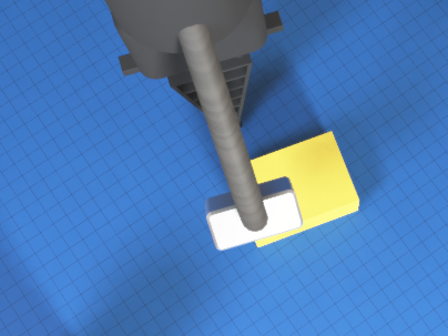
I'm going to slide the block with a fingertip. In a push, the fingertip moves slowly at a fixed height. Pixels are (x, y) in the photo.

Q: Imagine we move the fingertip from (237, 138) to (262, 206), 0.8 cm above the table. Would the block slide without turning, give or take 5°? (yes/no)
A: no
